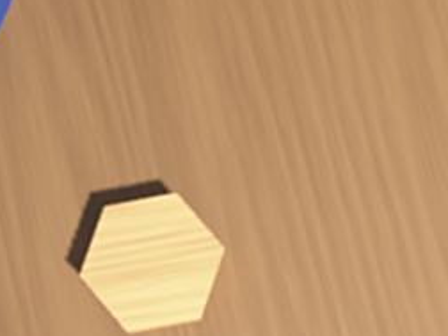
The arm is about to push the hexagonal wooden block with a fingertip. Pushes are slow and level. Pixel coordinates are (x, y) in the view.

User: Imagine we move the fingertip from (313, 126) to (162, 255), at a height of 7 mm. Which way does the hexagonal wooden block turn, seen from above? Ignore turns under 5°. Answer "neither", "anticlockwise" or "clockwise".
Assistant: neither
